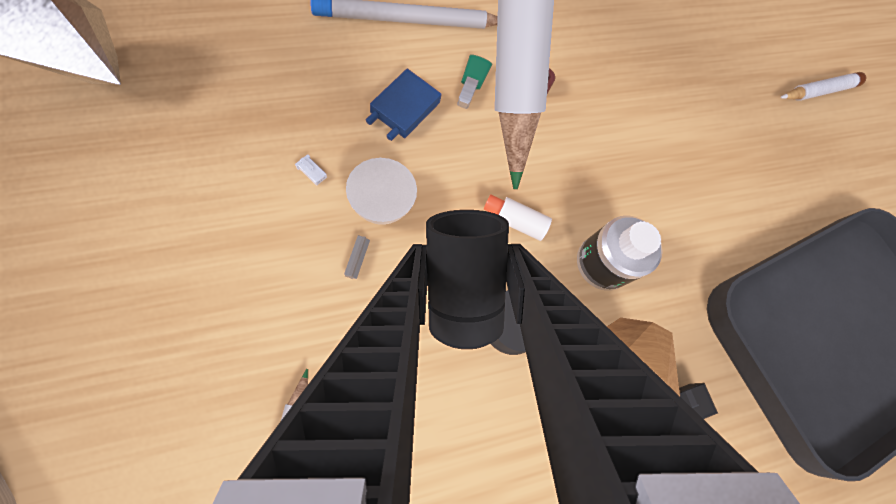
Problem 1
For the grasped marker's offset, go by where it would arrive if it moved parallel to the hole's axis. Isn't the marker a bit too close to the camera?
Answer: Yes

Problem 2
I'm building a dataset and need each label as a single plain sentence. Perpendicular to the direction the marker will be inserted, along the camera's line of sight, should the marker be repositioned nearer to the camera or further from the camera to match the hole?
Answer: It should be repositioned further from the camera.

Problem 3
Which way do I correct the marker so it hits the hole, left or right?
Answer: left

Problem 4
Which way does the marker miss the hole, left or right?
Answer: right
